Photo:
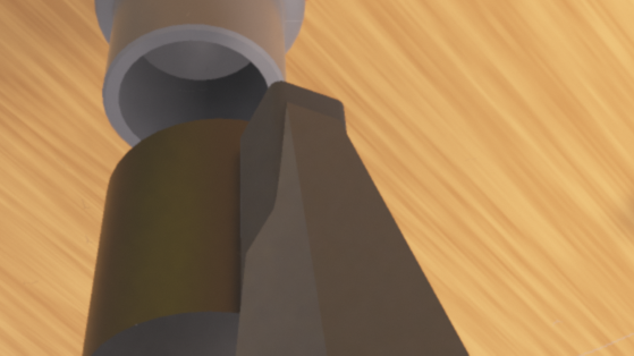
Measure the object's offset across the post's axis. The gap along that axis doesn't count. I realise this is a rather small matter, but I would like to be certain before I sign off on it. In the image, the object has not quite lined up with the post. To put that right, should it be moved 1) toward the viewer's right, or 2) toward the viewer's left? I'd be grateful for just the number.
2
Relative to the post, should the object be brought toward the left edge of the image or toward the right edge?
It should be brought toward the left edge.
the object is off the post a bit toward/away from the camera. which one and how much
away, 0.8 mm
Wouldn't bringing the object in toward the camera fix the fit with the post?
Yes
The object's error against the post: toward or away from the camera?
Away
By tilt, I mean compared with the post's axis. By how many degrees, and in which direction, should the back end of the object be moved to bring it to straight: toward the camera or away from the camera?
2°, toward the camera
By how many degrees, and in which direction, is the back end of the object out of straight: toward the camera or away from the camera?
2°, away from the camera
